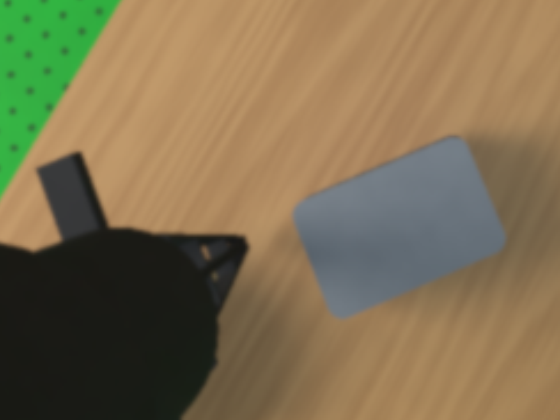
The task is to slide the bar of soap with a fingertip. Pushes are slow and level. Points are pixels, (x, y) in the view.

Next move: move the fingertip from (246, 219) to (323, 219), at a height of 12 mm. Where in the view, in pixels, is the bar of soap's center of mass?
(400, 222)

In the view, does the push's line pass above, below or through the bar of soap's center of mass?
Through it

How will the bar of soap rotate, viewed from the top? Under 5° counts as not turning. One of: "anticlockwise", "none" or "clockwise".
none
